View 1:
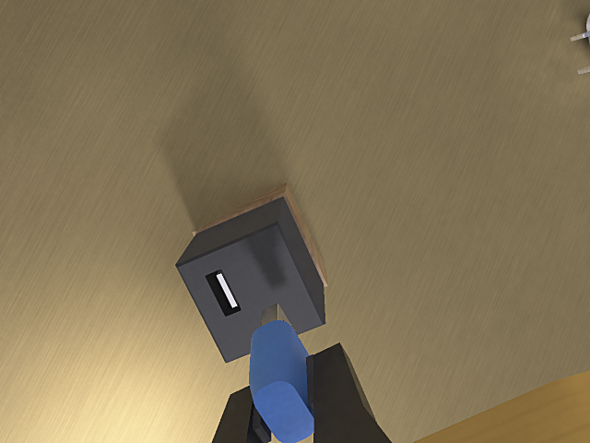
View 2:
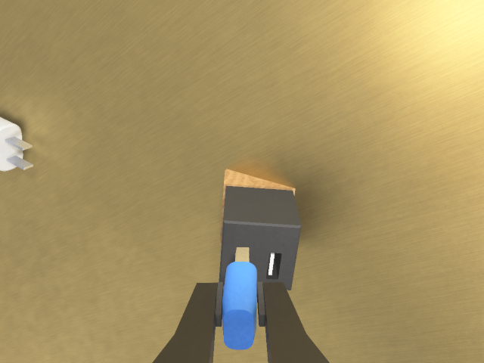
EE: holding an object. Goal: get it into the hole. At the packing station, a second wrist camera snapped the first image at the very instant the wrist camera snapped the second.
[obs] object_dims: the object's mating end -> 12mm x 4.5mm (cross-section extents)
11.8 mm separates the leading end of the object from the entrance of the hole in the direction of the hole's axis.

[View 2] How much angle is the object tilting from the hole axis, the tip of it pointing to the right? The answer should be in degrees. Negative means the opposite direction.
2
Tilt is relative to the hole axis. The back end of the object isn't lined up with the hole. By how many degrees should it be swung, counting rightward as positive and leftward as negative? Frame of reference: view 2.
+2°
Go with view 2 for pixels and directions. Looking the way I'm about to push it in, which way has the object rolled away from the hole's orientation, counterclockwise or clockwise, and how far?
Counterclockwise, 5°.
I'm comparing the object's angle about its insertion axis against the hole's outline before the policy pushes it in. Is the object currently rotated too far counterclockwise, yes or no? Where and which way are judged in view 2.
Yes.
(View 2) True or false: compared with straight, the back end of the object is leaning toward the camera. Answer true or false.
true
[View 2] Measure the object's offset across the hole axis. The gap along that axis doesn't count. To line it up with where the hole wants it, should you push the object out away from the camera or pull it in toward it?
Push out
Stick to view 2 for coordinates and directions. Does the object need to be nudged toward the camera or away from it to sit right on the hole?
Away from it
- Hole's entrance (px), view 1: (223, 293)
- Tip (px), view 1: (281, 326)
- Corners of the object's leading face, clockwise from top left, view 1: (261, 310), (277, 302), (302, 342), (285, 350)
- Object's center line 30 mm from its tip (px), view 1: (284, 399)
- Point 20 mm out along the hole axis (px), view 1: (210, 325)
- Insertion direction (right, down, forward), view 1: [0.03, -0.25, 0.97]
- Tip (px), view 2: (242, 262)
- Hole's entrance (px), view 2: (273, 266)
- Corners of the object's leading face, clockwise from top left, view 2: (236, 246), (249, 247), (249, 276), (236, 276)
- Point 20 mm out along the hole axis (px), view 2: (277, 302)
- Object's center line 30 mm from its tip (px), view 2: (239, 319)
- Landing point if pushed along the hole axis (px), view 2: (242, 243)
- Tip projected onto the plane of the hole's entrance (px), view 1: (283, 307)
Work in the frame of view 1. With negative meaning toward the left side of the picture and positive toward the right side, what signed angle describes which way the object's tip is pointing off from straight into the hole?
-4°
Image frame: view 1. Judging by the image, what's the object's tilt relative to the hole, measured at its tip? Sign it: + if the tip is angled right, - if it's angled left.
-4°
